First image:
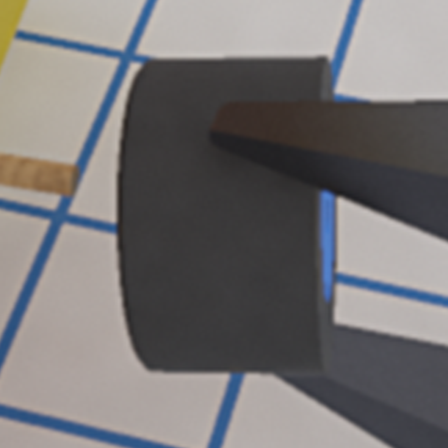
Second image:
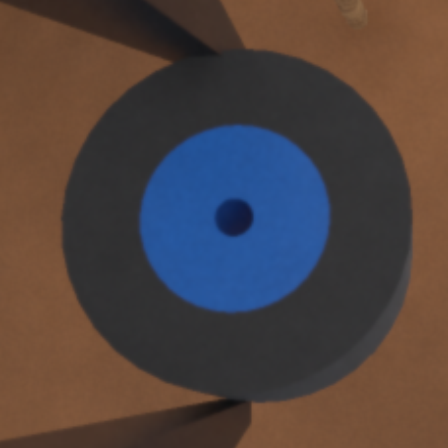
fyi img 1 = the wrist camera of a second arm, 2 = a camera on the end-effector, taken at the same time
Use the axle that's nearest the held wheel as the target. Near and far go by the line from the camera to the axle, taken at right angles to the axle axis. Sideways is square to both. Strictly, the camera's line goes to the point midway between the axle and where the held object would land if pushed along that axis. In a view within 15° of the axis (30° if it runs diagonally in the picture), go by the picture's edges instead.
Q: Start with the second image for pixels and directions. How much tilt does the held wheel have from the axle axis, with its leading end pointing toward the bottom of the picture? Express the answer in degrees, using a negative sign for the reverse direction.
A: 7

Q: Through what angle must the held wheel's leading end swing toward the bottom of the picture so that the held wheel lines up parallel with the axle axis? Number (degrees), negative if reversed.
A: -7

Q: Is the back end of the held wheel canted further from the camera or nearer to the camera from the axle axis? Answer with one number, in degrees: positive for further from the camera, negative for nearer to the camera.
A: -5

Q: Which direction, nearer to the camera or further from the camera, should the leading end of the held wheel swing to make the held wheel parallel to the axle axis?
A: nearer
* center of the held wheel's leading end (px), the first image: (148, 216)
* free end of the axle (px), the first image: (74, 181)
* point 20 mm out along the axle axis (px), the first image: (242, 207)
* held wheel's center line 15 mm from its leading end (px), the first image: (274, 216)
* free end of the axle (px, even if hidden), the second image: (290, 237)
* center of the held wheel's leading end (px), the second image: (264, 255)
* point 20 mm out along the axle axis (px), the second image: (245, 215)
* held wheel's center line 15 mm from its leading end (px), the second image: (244, 230)
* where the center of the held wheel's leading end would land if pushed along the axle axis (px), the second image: (282, 262)
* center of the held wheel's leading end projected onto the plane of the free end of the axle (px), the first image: (76, 204)

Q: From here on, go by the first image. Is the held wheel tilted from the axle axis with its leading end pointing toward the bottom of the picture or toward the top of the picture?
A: down
